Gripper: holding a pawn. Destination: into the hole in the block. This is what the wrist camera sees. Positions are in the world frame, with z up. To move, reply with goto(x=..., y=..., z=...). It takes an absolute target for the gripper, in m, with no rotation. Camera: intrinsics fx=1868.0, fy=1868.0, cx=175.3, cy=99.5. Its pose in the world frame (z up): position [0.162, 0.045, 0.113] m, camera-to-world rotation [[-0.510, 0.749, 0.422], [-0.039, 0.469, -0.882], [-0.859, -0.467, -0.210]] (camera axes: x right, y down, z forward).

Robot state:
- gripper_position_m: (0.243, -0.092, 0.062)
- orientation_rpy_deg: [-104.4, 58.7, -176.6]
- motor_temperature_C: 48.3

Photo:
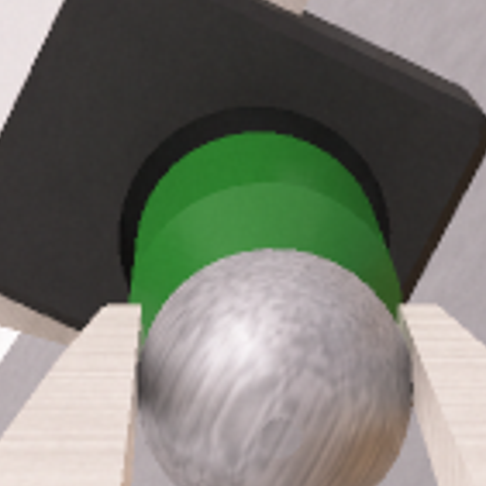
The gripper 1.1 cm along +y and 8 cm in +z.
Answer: goto(x=0.243, y=-0.081, z=0.142)
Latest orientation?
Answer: [-104.4, 58.7, -176.6]
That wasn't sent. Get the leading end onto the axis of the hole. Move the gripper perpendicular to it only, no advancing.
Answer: goto(x=0.244, y=-0.091, z=0.061)
